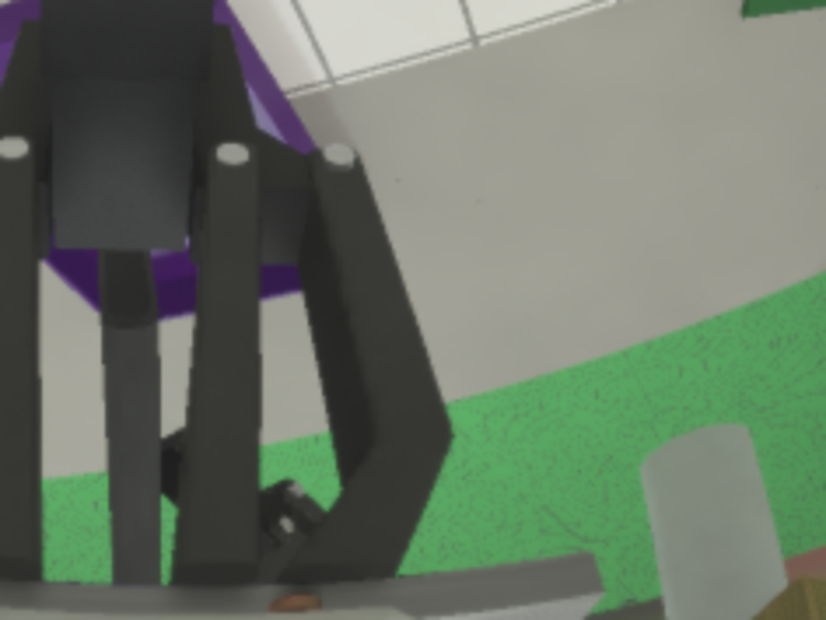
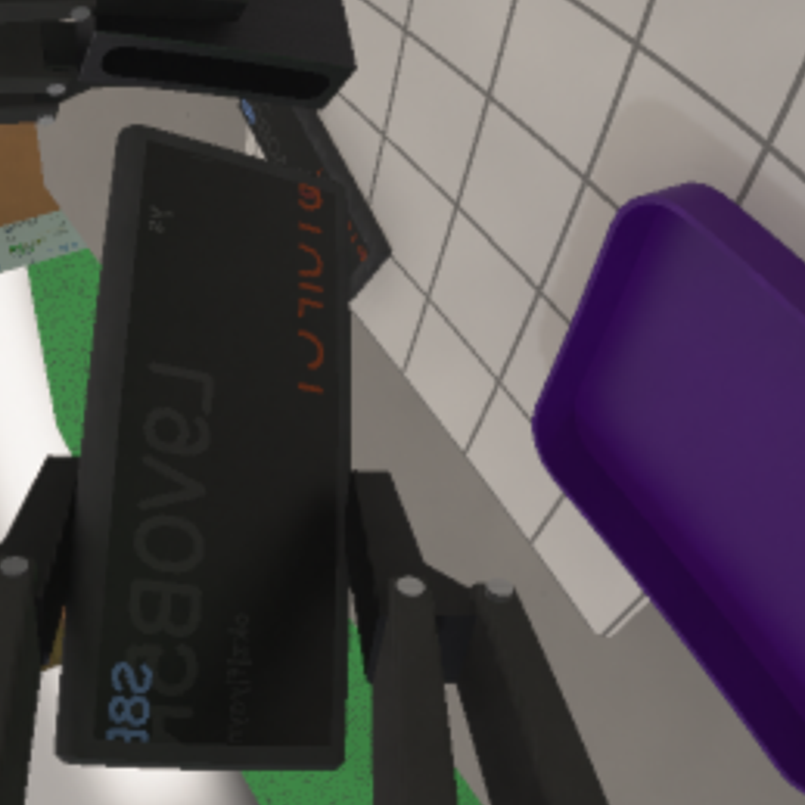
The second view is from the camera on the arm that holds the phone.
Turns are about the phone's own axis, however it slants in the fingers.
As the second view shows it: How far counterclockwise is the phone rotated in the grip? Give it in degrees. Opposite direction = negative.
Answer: -22

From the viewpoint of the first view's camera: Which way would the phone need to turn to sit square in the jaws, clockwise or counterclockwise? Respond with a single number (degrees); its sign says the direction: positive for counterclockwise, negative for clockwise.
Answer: -22

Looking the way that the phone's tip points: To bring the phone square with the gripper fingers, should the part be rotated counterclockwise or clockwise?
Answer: counterclockwise
